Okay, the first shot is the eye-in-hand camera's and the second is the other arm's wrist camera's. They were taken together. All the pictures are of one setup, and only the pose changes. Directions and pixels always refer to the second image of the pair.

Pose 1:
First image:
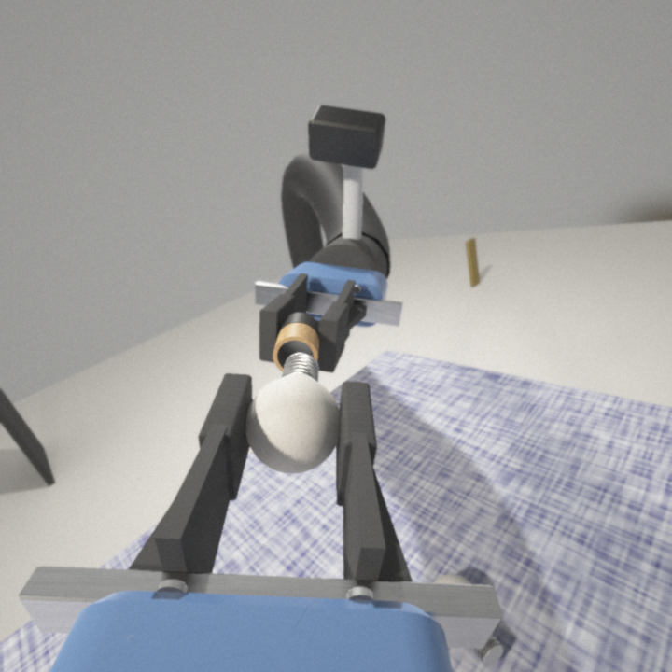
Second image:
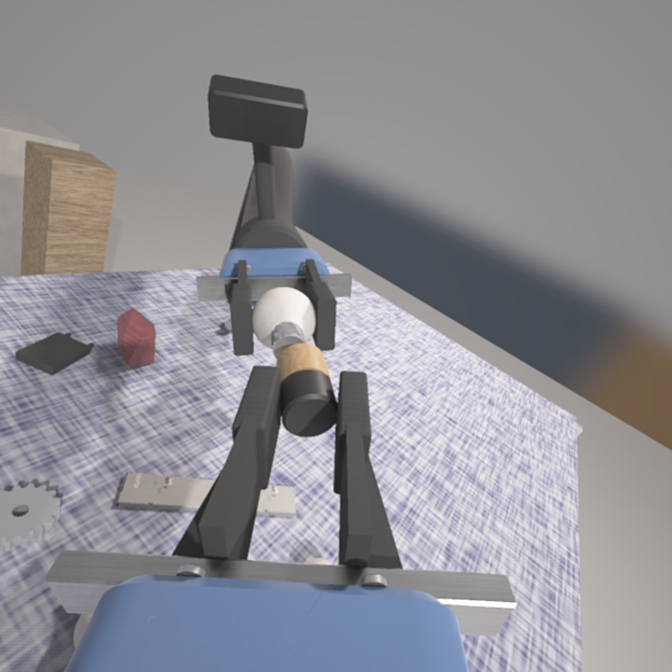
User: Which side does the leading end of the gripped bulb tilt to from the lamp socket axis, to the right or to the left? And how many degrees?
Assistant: Right, 1 degree

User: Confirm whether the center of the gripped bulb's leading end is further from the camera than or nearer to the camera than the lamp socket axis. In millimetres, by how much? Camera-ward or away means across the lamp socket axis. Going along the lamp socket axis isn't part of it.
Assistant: Nearer, 0.8 mm
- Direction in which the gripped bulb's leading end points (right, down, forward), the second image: [0.20, 0.42, -0.88]

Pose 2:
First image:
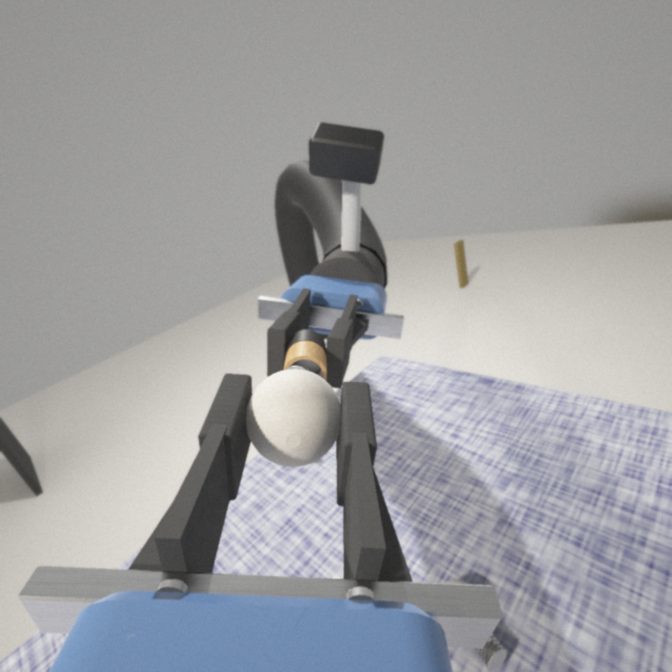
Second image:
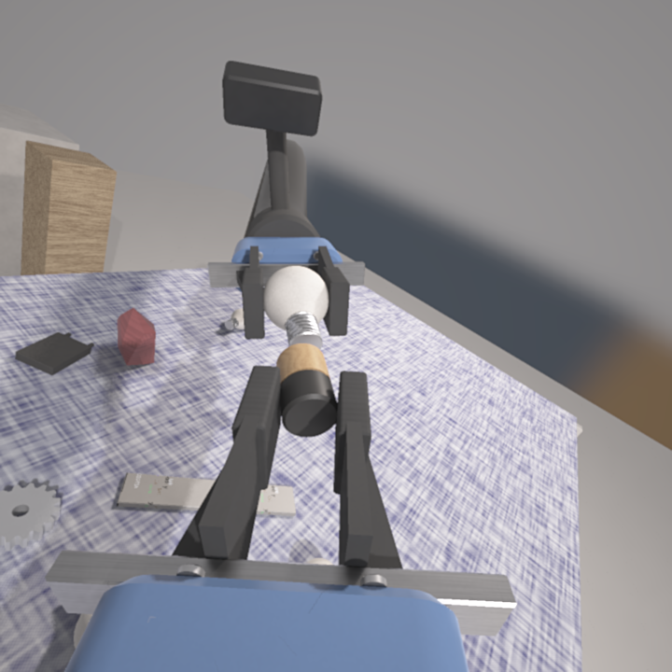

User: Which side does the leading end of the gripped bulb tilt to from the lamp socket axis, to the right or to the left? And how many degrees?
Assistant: 0 degrees

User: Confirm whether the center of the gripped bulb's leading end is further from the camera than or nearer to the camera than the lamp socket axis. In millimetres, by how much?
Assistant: Nearer, 1.4 mm
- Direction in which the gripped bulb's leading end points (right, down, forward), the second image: [0.21, 0.65, -0.73]

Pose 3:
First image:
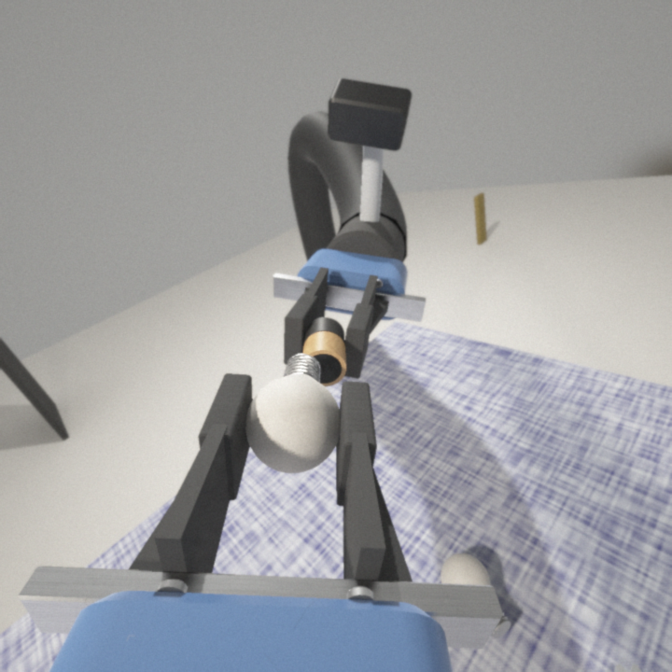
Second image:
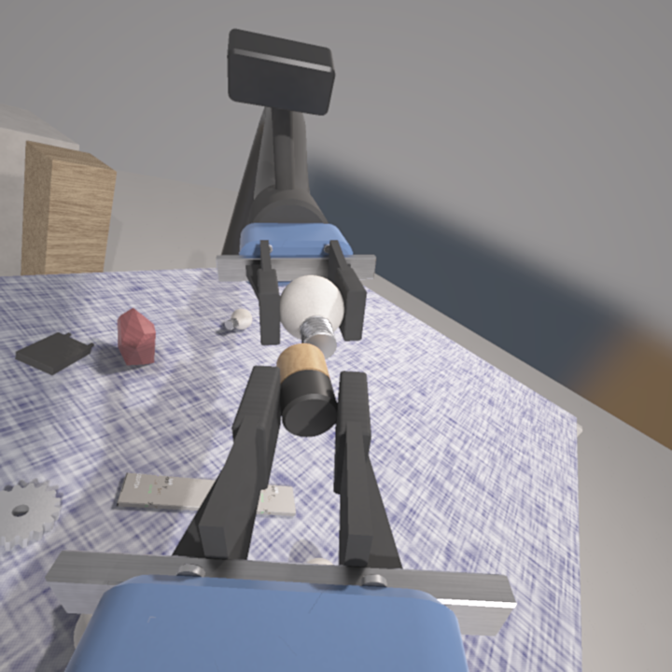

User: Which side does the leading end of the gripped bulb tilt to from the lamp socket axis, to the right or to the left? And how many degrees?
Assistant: Left, 1 degree

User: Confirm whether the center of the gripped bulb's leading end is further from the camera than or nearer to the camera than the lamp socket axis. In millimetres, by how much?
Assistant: Nearer, 1.6 mm
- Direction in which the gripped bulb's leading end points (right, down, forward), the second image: [0.17, 0.54, -0.83]

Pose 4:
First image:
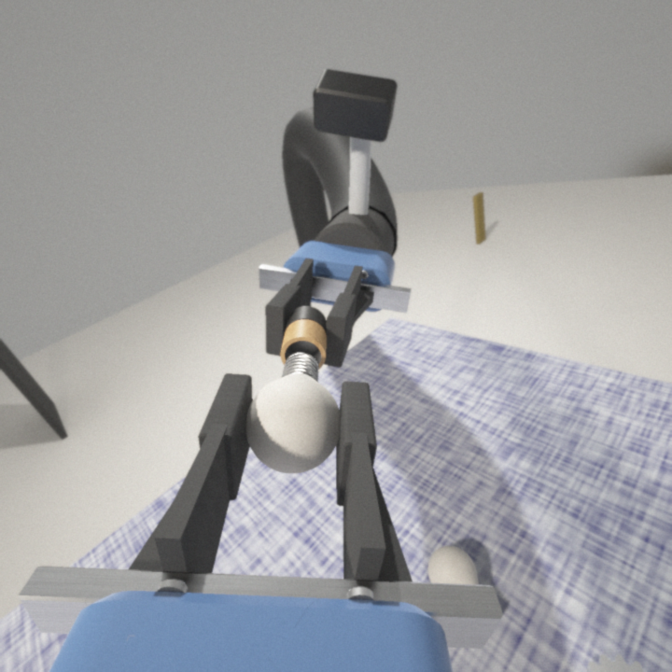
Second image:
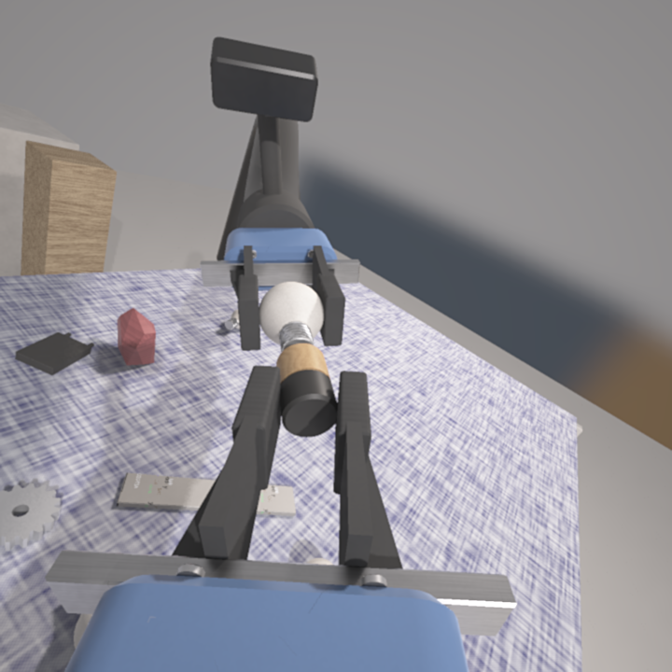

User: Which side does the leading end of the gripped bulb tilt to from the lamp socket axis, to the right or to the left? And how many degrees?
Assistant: 0 degrees

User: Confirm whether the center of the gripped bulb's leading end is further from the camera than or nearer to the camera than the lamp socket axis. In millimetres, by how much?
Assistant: 0.0 mm
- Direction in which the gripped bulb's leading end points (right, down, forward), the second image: [0.19, 0.52, -0.83]

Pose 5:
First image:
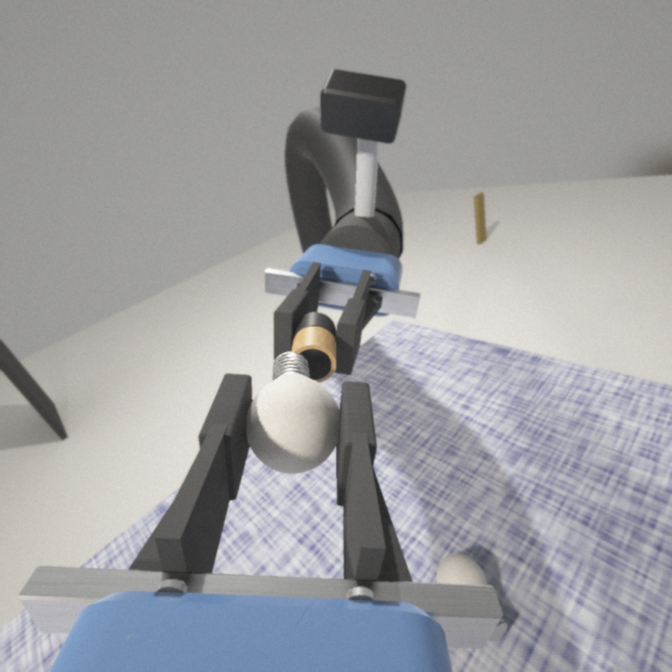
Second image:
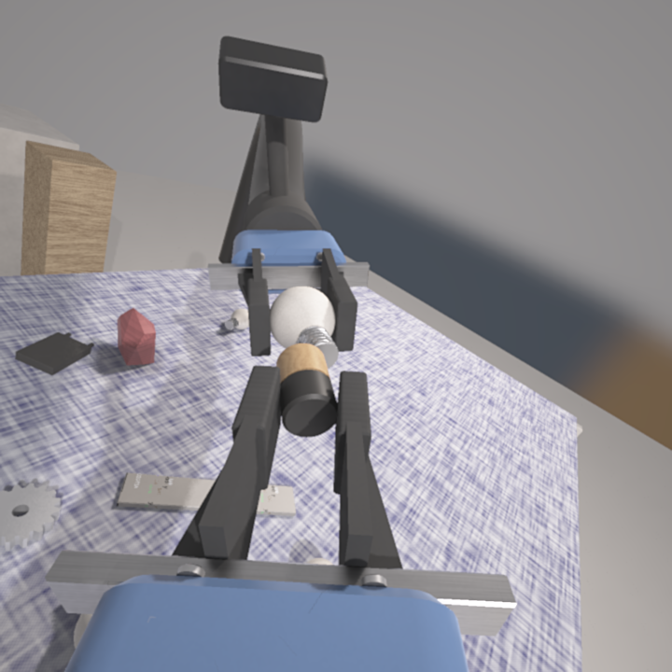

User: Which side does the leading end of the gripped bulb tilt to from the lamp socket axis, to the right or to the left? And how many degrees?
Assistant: Right, 8 degrees

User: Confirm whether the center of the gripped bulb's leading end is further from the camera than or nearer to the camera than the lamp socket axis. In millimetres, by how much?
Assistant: Further, 1.4 mm
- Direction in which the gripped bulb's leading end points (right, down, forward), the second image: [0.33, 0.50, -0.80]

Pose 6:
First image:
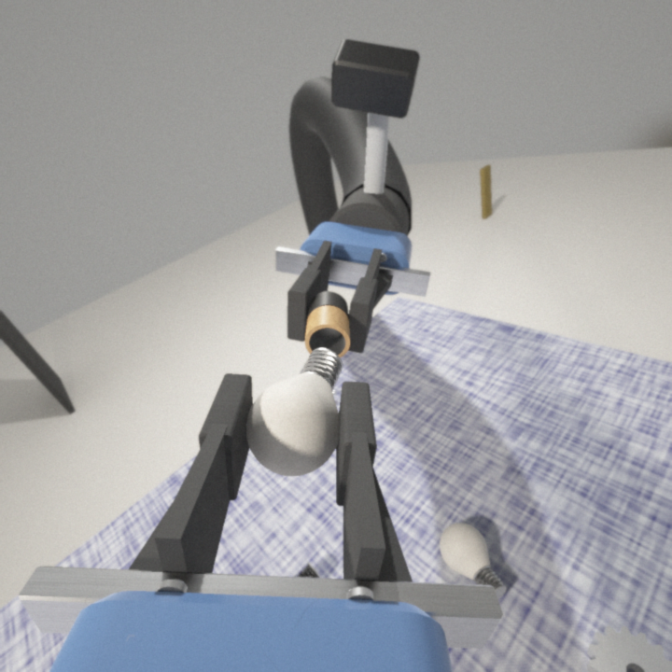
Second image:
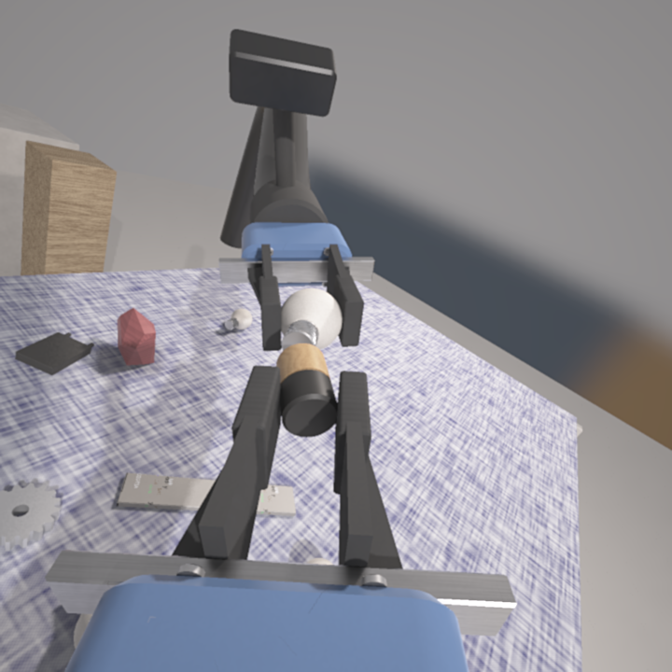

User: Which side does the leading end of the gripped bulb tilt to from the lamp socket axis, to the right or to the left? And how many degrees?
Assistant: Left, 16 degrees

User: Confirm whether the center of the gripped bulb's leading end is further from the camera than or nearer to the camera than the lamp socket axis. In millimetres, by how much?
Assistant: 0.0 mm
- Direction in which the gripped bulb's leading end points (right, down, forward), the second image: [-0.11, 0.38, -0.92]
